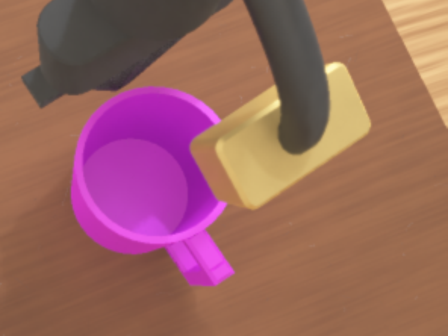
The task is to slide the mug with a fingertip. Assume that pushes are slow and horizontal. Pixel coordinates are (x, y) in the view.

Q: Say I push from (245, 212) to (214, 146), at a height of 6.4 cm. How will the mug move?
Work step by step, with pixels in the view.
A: In the view, it goes mostly up.
The center of mass is at (145, 191). Projected to the push's height, it's at (155, 180).
The push's line passes right of the center of mass.
Pushing up, right of the center of mass, turns it counterclockwise.
Answer: It slides, and turns counterclockwise by about 30° (seen from above).
